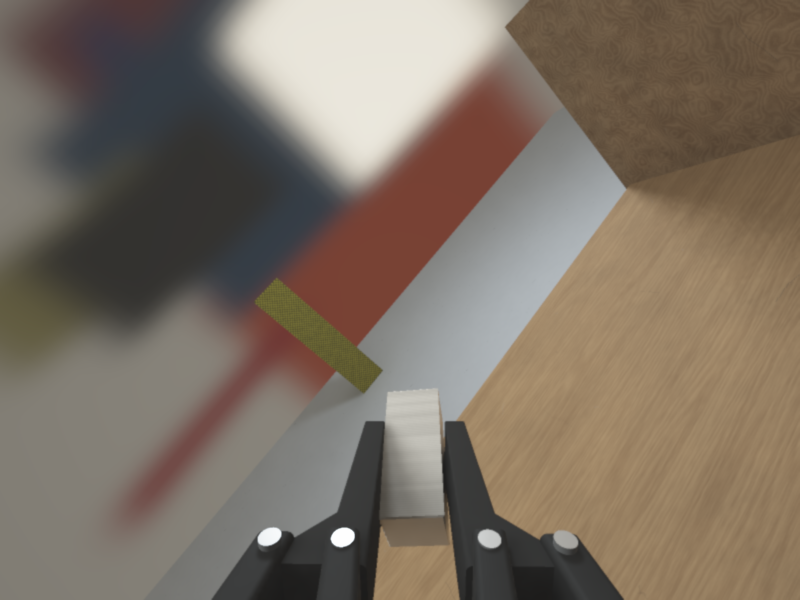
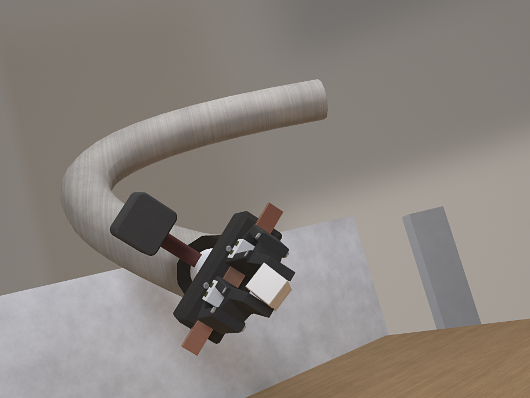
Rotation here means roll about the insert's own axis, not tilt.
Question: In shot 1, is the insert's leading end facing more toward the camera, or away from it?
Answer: Away
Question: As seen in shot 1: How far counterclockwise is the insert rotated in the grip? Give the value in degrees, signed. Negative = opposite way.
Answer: +7
